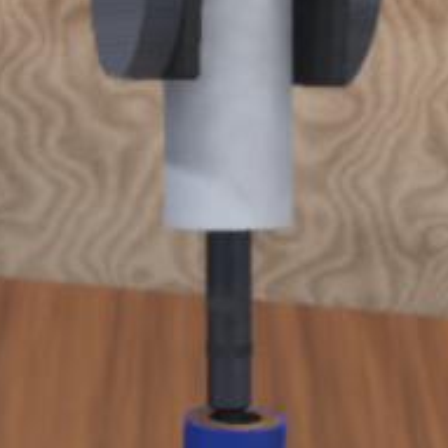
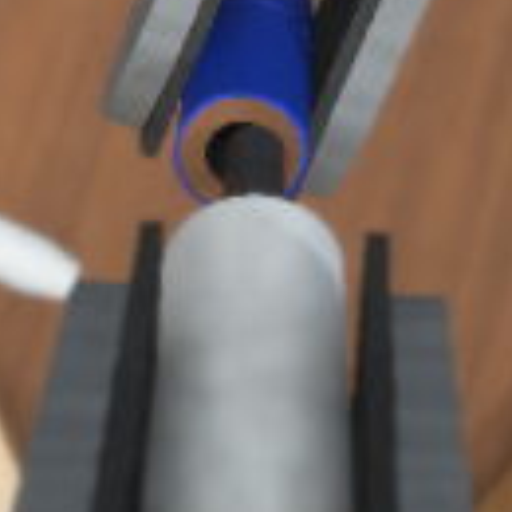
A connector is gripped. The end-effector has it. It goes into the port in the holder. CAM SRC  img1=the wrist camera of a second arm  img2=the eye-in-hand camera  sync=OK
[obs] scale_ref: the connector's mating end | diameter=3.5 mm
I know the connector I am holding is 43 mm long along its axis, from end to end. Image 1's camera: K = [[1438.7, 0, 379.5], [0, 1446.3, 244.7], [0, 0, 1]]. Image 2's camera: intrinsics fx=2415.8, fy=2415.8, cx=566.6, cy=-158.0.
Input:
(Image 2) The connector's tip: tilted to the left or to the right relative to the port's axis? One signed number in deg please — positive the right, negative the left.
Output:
-2

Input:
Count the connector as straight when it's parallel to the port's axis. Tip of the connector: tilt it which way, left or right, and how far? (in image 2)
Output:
2° to the right

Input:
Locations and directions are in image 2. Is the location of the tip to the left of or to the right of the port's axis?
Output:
Right

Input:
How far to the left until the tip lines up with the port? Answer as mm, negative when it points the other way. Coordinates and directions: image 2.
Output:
+0.8

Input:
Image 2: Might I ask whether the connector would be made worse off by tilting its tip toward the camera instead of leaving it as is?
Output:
Yes

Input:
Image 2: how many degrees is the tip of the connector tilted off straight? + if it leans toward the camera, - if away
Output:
+5°
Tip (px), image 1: [229, 410]
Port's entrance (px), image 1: [235, 417]
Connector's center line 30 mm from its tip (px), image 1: [227, 9]
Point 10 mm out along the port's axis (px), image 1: [242, 288]
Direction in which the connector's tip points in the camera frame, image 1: [0.00, 1.00, 0.08]
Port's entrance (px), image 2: [241, 153]
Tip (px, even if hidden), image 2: [254, 147]
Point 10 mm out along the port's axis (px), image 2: [233, 228]
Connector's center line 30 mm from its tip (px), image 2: [249, 455]
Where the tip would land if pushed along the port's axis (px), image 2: [255, 142]
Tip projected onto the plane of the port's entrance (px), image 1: [229, 420]

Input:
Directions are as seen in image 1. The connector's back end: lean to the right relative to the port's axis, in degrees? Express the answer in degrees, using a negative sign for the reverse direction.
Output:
-3

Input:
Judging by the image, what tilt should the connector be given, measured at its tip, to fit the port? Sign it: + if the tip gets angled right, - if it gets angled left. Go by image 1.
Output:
-3°
